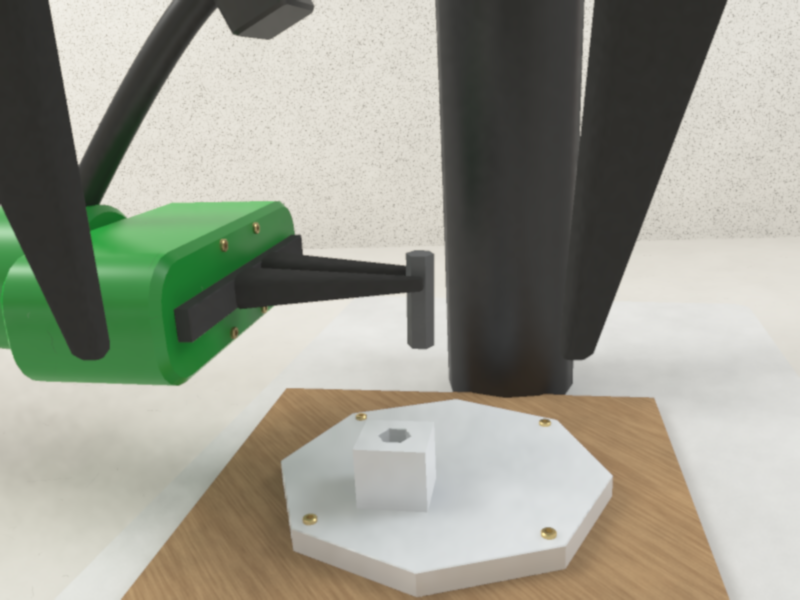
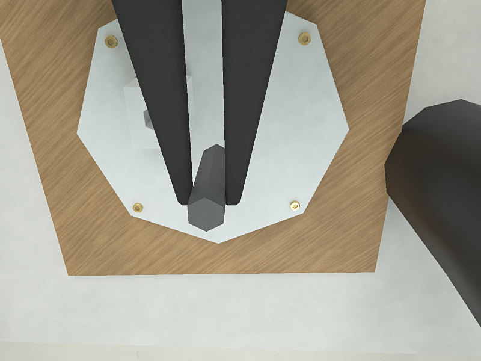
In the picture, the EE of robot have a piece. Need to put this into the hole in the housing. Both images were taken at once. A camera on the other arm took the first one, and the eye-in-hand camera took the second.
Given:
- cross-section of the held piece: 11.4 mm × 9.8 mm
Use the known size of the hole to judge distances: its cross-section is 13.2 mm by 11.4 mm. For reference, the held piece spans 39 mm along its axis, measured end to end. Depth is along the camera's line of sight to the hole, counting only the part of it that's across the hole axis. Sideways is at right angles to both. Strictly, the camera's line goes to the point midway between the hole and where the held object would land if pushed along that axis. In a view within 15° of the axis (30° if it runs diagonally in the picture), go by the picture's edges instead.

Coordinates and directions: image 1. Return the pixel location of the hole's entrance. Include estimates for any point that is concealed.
(394, 435)
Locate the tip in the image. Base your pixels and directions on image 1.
(420, 344)
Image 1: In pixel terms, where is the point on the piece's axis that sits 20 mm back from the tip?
(420, 298)
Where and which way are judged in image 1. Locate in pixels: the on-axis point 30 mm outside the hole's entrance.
(390, 363)
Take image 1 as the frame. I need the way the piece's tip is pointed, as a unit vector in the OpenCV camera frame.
[0.02, 0.95, 0.32]
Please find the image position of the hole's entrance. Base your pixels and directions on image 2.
(157, 118)
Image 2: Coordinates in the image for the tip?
(217, 157)
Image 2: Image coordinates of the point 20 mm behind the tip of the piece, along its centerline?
(211, 183)
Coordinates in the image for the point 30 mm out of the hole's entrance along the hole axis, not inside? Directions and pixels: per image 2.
(140, 142)
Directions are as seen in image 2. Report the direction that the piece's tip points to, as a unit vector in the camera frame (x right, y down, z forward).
[0.03, -0.47, 0.88]
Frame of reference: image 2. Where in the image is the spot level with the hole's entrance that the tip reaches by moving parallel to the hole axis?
(220, 134)
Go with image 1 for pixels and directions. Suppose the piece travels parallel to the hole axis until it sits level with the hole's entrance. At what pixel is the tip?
(423, 406)
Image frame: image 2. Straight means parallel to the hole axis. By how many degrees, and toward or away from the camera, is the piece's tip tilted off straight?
2 degrees, toward the camera.
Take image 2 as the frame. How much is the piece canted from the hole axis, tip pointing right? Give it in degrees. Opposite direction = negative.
1
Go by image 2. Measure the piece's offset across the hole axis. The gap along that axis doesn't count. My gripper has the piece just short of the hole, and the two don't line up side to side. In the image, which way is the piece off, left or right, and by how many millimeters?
Right, 27.6 mm
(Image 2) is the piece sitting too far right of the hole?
yes
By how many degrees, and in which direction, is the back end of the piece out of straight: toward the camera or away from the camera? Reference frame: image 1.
2°, toward the camera
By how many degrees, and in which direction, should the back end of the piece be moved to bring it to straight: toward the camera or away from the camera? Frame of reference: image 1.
2°, away from the camera
